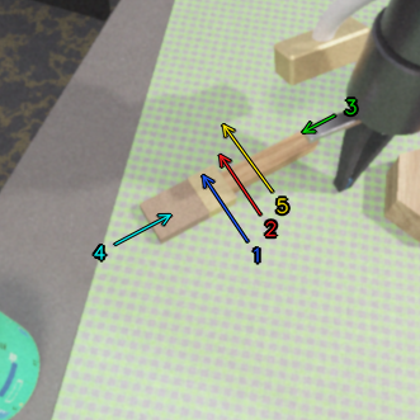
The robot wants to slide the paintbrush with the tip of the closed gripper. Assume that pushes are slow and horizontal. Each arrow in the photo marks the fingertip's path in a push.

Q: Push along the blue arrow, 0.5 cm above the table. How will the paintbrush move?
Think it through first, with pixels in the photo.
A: The push goes from [247, 241] to [203, 176].
In the photo, it goes mostly up.
The center of mass is at [224, 184].
The push's line passes left of the center of mass.
Pushing up, left of the center of mass, turns it clockwise.
Answer: It slides, and turns clockwise by about 25° (seen from above).
